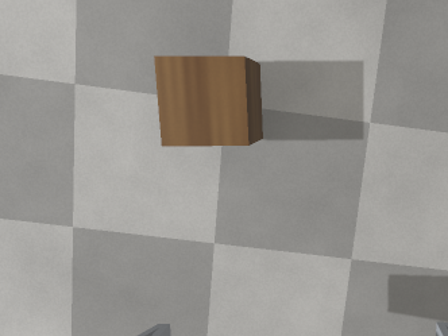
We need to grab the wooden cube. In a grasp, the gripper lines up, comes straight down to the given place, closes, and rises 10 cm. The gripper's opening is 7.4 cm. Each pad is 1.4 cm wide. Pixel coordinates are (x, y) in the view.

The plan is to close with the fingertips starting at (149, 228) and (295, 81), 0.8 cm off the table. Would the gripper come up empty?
Yes
